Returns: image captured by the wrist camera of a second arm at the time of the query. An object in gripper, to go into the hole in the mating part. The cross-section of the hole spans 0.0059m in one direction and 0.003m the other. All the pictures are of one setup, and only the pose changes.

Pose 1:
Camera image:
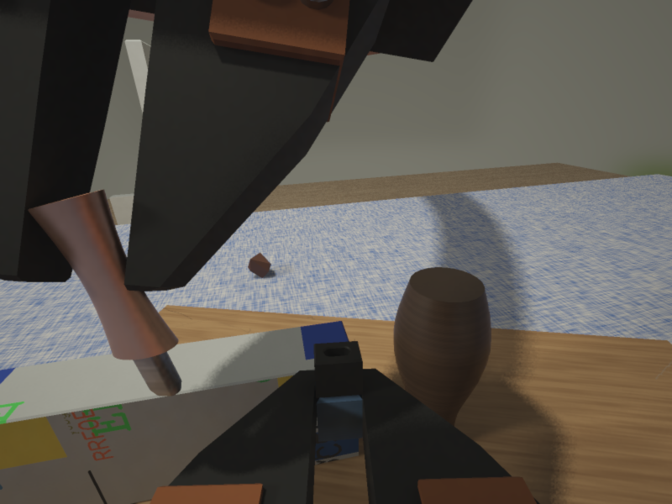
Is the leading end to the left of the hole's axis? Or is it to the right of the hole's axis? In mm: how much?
Left, 30.5 mm
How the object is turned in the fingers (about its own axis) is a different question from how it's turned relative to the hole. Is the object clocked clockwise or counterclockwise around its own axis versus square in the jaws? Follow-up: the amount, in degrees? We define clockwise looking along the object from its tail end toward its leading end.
Clockwise, 20°
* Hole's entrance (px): [337, 351]
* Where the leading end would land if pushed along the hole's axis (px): [181, 441]

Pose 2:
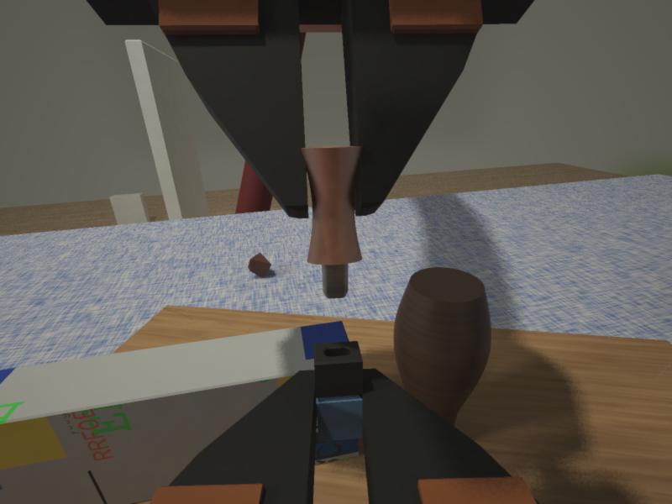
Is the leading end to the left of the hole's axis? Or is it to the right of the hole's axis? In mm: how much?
0.0 mm
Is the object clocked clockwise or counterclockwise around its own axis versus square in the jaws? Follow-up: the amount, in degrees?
0°
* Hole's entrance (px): [337, 351]
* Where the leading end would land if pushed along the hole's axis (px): [337, 351]

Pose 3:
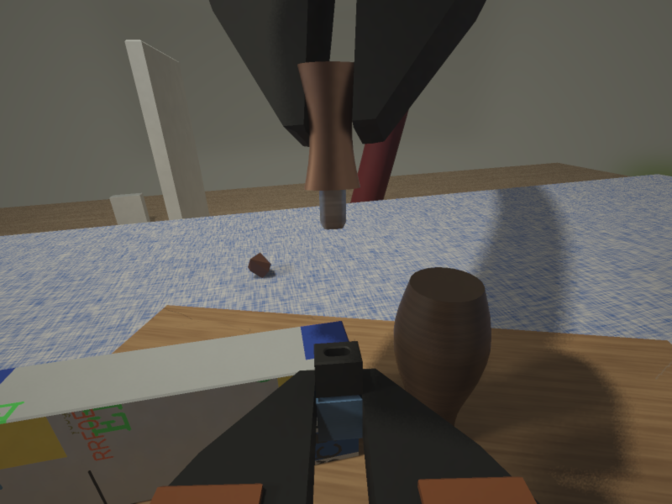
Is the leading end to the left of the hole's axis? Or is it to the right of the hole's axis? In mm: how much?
Left, 0.1 mm
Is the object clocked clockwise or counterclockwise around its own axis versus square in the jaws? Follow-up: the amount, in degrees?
Counterclockwise, 22°
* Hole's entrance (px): [337, 351]
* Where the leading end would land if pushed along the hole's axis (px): [336, 341]

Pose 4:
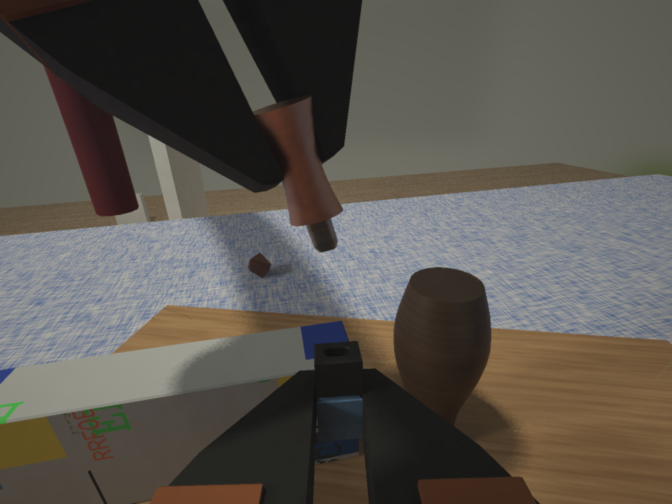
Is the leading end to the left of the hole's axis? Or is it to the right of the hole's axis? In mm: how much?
Left, 1.5 mm
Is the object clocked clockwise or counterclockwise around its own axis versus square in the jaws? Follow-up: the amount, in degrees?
Clockwise, 27°
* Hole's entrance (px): [337, 351]
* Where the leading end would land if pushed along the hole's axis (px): [330, 337]

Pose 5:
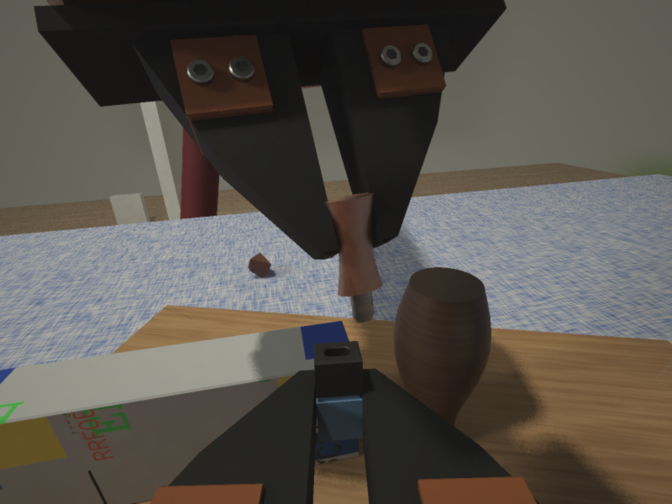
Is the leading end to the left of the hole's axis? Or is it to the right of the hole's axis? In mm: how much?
Right, 6.4 mm
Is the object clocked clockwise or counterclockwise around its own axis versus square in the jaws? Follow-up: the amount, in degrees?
0°
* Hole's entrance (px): [337, 351]
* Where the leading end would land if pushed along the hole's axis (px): [364, 330]

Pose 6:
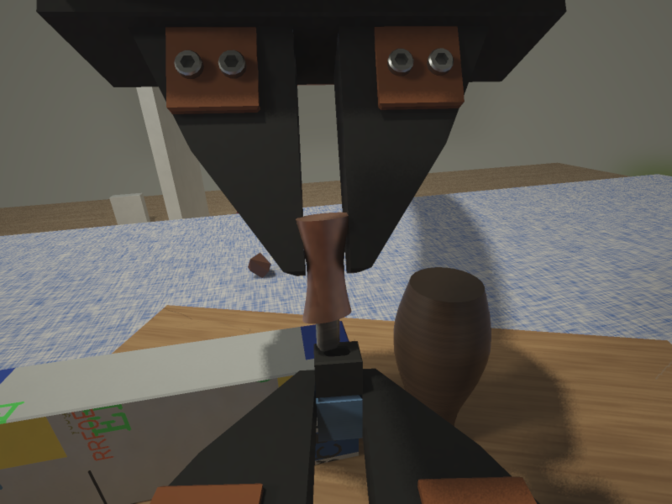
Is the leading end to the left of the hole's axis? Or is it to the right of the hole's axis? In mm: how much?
Left, 1.9 mm
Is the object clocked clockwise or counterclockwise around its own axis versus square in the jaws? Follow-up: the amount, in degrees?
Counterclockwise, 19°
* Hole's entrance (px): [337, 351]
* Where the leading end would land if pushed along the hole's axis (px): [328, 350]

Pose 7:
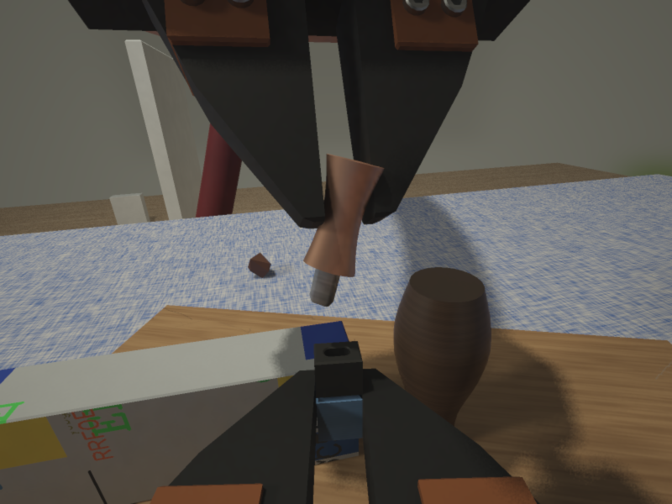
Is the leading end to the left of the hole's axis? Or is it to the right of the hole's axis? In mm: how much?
Left, 3.4 mm
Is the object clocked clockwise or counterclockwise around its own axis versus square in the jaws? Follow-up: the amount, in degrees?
Clockwise, 27°
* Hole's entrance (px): [337, 351]
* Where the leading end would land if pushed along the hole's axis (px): [322, 350]

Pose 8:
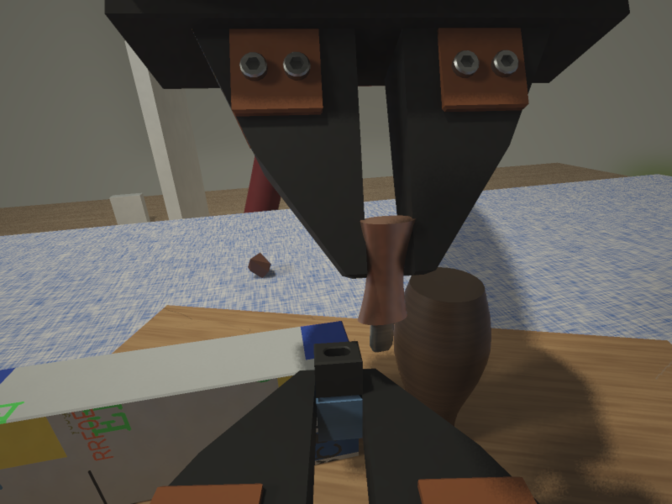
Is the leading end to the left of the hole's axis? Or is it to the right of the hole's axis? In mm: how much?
Right, 9.9 mm
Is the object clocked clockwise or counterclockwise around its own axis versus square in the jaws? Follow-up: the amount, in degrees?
Counterclockwise, 10°
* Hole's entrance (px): [337, 351]
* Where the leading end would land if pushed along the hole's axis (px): [380, 349]
